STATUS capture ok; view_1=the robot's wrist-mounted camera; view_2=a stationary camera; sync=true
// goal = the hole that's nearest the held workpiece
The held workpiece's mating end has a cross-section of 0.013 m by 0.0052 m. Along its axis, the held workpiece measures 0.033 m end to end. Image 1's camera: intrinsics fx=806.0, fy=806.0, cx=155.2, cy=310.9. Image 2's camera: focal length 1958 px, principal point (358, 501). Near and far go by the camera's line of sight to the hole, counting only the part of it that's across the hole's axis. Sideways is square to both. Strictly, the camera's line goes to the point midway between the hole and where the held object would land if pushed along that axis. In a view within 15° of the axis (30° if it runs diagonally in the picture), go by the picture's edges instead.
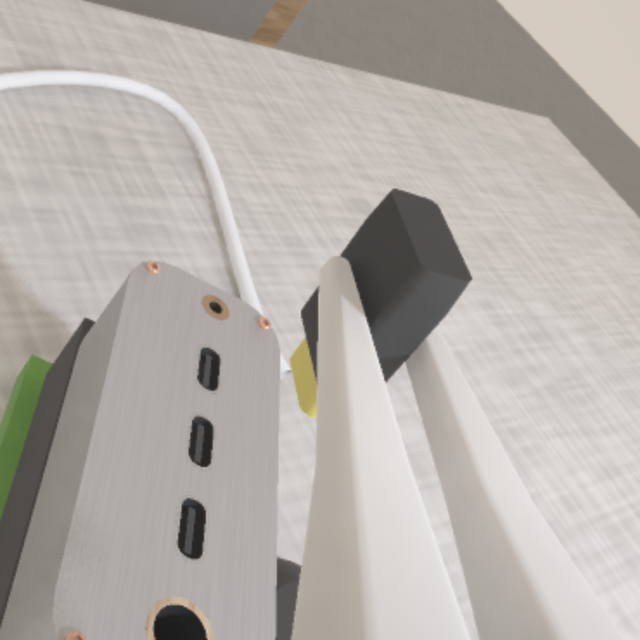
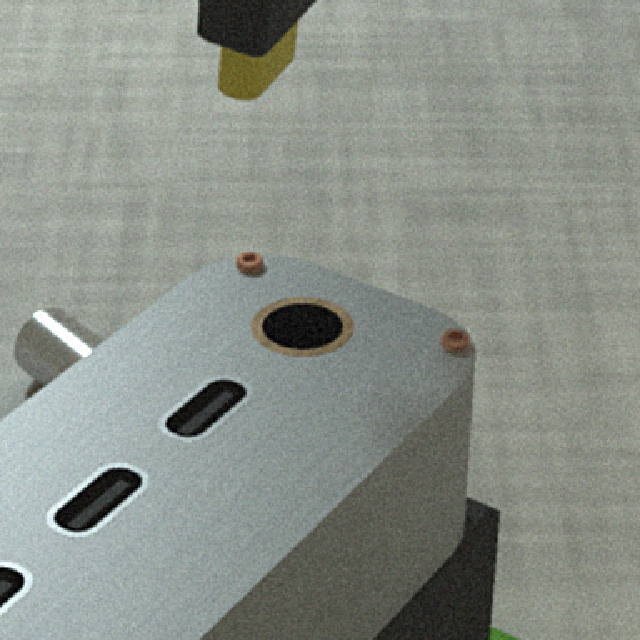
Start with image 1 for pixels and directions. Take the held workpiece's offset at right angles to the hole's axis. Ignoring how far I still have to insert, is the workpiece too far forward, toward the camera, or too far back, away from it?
It's too far forward.
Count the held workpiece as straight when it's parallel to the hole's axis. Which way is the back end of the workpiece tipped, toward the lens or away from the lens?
Toward the lens
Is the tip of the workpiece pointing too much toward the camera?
No
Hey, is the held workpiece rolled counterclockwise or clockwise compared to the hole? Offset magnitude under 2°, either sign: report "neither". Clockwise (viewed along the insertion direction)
Counterclockwise
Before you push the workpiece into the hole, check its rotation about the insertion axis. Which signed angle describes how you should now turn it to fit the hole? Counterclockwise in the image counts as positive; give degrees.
-10°
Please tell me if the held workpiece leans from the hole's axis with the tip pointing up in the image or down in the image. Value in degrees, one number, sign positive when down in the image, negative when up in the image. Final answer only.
6
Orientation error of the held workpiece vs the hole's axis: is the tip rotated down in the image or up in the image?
Down
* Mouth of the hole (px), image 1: (192, 528)
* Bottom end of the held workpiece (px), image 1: (308, 386)
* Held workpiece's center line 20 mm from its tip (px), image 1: (376, 300)
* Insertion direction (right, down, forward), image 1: [-0.47, 0.61, 0.63]
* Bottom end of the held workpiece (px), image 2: (256, 72)
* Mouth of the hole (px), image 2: (206, 408)
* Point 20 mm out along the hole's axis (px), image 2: (200, 279)
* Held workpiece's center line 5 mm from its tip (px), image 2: (259, 34)
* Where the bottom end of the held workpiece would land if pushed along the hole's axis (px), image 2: (263, 417)
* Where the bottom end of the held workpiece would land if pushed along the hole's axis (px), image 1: (158, 525)
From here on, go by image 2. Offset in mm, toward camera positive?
2.4 mm
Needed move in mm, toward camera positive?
-2.4 mm
